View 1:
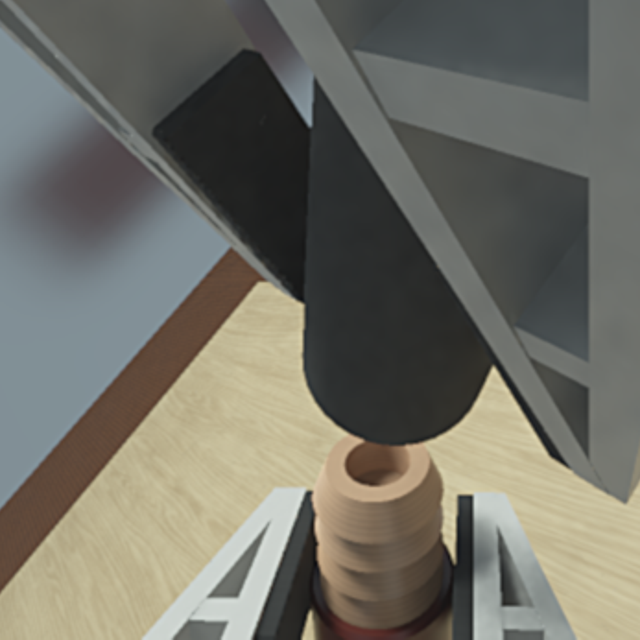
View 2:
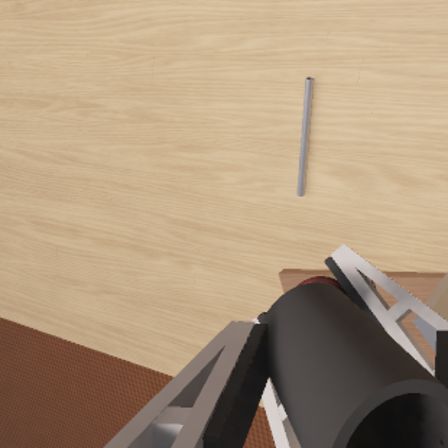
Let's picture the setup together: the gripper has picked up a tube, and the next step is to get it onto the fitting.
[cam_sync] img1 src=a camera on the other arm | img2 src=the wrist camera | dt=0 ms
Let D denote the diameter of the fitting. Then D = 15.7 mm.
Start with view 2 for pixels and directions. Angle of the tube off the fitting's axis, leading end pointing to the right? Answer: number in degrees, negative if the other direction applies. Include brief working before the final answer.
Leading end at (309, 332)
30 mm back along its center line: (360, 403)
If it were straight, that would be at (271, 359)
The difference has a component of 87.4 px to the right
At about 6.89 px/mm, that's 87.4 / 6.89 = 12.7 mm
Its tail end leans asin(12.7 / 30) = 25° that way, so its leading end points to the left
Final answer: -25

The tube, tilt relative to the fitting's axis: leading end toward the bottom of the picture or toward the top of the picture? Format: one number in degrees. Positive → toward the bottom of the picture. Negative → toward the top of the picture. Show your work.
Leading end at (309, 332)
30 mm back along its center line: (360, 403)
If it were straight, that would be at (271, 359)
The difference has a component of 49.0 px toward the bottom of the picture
At about 7.56 px/mm, that's 49.0 / 7.56 = 6.5 mm
Its tail end leans asin(6.5 / 30) = 13° that way, so its leading end points toward the top of the picture
Final answer: -13

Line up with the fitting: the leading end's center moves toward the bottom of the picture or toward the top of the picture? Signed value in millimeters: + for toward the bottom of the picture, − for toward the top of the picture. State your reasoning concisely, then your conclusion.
Leading end at (309, 332), fitting at (305, 322)
Gap along the axis ≈ 16.7 mm
Pushed straight on, it lands at (322, 322)
Its miss has a component of 0.6 px toward the bottom of the picture
Scale that way ≈ 4.78 px/mm
Offset = 0.6 / 4.78 = 0.1 mm
Final answer: -0.1
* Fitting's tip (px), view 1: (377, 461)
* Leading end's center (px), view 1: (395, 356)
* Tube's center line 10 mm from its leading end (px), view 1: (407, 307)
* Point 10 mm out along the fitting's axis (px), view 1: (374, 392)
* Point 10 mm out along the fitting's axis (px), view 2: (296, 327)
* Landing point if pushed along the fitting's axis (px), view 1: (399, 477)
